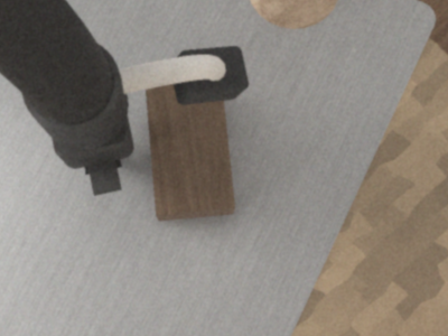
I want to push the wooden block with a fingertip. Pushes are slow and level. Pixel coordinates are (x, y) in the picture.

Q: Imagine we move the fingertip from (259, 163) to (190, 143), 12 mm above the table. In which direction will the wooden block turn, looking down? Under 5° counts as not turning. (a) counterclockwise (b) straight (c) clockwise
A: a
